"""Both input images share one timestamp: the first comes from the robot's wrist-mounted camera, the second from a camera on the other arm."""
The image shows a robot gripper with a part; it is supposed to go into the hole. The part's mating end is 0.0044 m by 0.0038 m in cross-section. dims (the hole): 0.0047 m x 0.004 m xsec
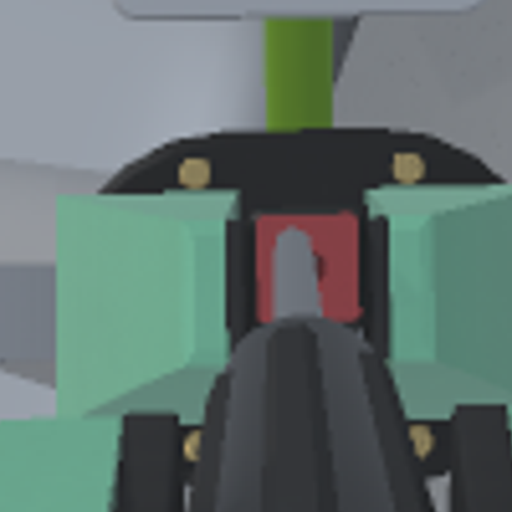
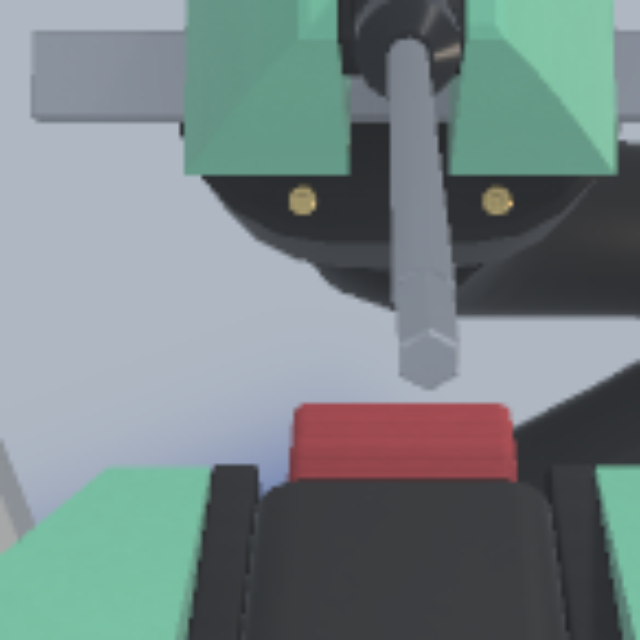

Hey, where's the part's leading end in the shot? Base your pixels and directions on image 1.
(292, 244)
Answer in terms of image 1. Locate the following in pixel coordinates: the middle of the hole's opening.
(307, 267)
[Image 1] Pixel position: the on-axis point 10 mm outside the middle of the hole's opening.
(308, 263)
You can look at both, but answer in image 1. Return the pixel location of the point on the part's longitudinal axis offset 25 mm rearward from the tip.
(294, 277)
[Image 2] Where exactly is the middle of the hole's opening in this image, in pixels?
(401, 489)
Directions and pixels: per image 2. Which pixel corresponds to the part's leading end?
(429, 361)
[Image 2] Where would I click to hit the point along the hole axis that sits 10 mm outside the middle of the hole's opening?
(400, 383)
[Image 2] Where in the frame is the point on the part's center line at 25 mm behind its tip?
(419, 222)
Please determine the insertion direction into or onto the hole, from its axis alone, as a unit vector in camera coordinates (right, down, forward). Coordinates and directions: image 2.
[0.00, 0.54, -0.84]
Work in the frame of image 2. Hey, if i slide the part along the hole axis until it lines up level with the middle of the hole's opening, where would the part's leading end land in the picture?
(432, 460)
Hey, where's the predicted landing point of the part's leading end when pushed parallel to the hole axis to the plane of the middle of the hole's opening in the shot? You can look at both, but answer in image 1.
(292, 249)
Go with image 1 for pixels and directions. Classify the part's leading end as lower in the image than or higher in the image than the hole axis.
higher
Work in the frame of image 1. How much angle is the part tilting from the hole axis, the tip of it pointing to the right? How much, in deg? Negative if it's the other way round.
-1
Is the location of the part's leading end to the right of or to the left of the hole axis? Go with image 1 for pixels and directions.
left
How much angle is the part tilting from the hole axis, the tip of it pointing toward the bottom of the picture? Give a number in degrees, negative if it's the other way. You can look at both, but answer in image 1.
-11
